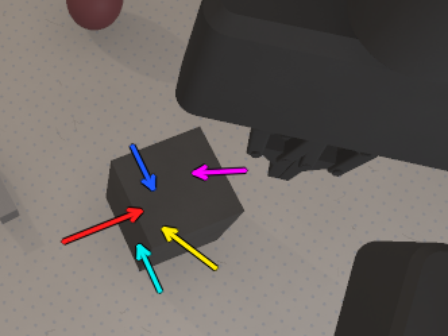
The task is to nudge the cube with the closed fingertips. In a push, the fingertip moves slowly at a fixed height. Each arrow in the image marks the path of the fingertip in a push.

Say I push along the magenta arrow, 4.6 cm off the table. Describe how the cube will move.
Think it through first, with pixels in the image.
The push goes from [244, 170] to [194, 173].
In the image, it goes mostly left.
The center of mass is at [167, 203]. Projected to the push's height, it's at [171, 196].
The push's line passes above the center of mass.
Pushing left, above the center of mass, turns it counterclockwise.
Answer: It slides, and turns counterclockwise by about 30° (seen from above).
